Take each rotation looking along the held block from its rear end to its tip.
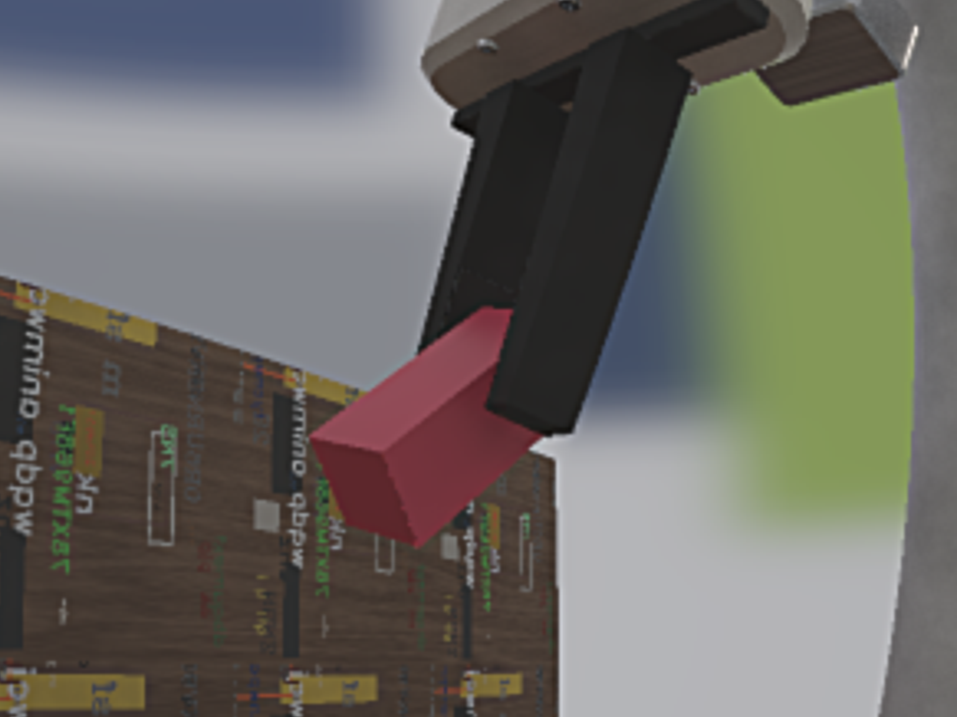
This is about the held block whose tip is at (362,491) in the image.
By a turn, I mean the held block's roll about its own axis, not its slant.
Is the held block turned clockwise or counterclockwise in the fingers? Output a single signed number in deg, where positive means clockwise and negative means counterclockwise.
-14
